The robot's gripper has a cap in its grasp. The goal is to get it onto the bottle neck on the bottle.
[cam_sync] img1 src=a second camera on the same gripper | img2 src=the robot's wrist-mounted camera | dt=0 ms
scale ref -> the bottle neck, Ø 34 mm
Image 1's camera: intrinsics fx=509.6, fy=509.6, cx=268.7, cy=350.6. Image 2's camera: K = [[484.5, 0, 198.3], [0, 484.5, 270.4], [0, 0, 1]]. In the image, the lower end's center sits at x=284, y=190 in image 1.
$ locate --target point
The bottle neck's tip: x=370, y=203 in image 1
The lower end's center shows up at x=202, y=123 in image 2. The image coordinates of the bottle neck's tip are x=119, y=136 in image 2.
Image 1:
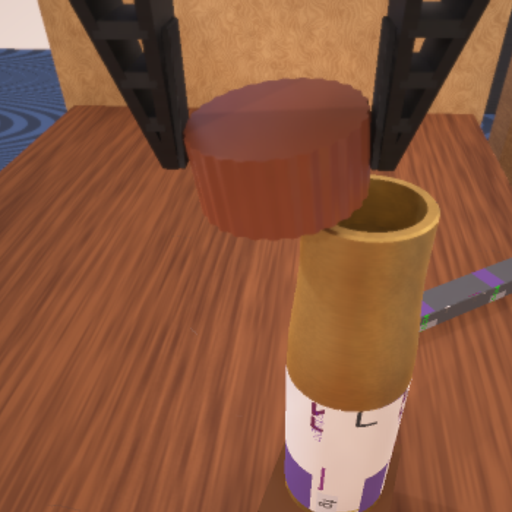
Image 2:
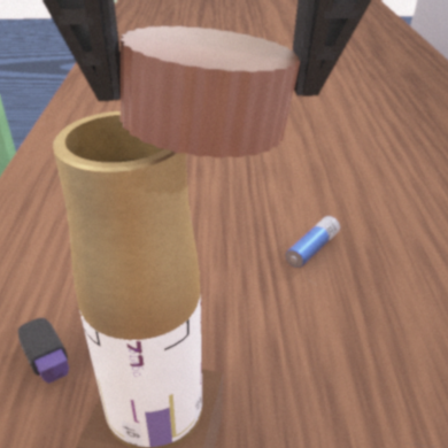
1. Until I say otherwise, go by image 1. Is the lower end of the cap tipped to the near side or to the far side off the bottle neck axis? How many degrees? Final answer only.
far side, 5°

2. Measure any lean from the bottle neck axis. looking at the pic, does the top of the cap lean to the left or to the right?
left

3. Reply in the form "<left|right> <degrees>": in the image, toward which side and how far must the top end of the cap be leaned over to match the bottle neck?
right 6
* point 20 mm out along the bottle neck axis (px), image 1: x=381, y=119
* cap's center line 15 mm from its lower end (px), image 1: x=276, y=130
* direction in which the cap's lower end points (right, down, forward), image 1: [0.13, 0.67, 0.73]
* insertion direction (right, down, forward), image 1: [0.01, 0.72, 0.69]
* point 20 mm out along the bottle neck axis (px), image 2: x=109, y=55
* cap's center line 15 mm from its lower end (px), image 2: x=209, y=61
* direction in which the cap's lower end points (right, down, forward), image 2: [-0.10, 0.80, 0.59]
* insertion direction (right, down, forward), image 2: [0.01, 0.76, 0.65]
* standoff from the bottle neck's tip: 3.0 mm
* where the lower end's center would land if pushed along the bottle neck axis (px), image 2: x=202, y=135
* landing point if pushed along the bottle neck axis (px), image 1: x=283, y=201
